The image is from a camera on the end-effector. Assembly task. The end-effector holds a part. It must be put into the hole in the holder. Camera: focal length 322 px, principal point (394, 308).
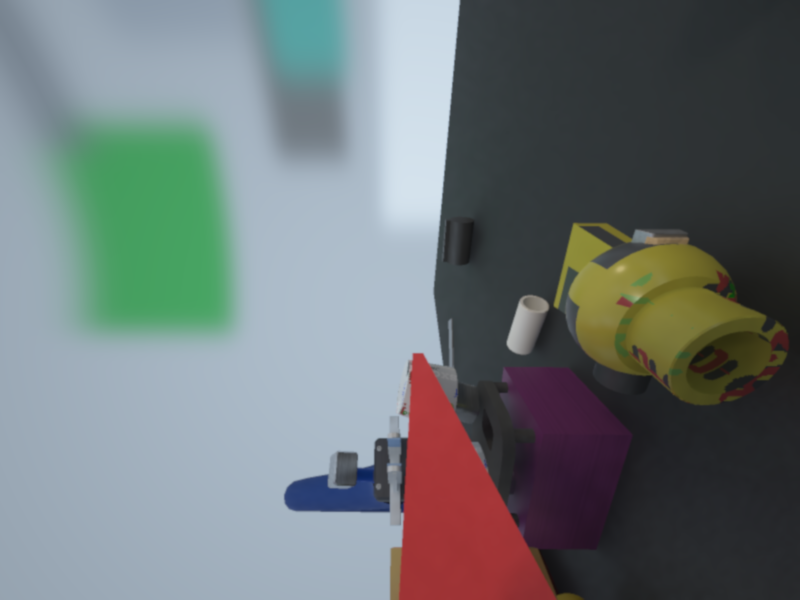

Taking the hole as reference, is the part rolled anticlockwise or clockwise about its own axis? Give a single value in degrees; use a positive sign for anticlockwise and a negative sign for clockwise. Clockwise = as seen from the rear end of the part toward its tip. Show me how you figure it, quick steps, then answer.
Across its tip, its midline runs from (473, 391) to (475, 419)
Matched to the hole, that would run from (470, 395) to (477, 415)
So it's rolled about 21° clockwise
=> -21

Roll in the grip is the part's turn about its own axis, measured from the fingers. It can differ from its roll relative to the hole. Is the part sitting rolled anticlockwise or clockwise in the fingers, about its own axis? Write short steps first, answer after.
Across its tip, its midline runs from (473, 391) to (475, 419)
Square in the fingers, that would run from (470, 395) to (477, 415)
So it's rolled about 20° clockwise
=> Clockwise

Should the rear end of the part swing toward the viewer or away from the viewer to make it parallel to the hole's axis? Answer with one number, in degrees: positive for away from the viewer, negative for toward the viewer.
+10

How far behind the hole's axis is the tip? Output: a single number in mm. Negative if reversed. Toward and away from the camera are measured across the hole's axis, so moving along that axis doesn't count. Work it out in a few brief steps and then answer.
Tip at (474, 405), hole at (487, 429)
Gap along the axis ≈ 3.4 mm
Pushed straight in, it lands at (481, 405)
Its miss has a component of 3.8 px away from the viewer
Scale that way ≈ 0.58 px/mm
Offset = 3.8 / 0.58 = 6.6 mm
=> +6.6

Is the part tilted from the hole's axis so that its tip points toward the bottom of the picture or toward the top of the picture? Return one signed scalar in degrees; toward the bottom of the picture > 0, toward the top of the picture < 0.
+14
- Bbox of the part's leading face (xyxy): [468, 385, 480, 425]
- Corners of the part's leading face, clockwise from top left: (477, 385), (480, 413), (470, 425), (468, 397)
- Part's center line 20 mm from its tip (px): (432, 393)
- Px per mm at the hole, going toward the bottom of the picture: 2.5
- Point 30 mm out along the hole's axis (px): (416, 428)
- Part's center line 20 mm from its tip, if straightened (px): (429, 404)
